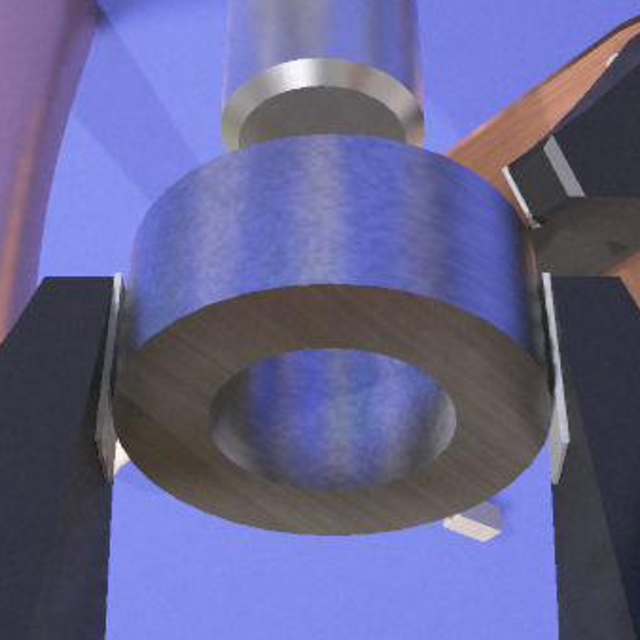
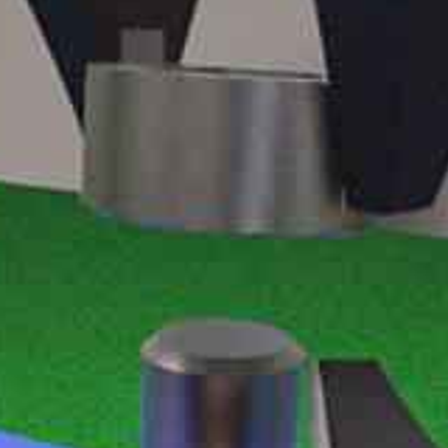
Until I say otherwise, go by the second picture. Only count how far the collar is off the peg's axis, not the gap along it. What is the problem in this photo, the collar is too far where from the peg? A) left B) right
B

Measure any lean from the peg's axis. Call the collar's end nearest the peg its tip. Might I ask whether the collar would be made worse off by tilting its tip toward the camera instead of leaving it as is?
Yes

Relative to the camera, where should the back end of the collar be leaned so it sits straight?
Toward the camera

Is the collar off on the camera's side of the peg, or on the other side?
the camera's side

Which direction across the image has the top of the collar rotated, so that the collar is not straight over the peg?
Right

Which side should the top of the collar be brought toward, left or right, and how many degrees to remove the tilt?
Left, 2°
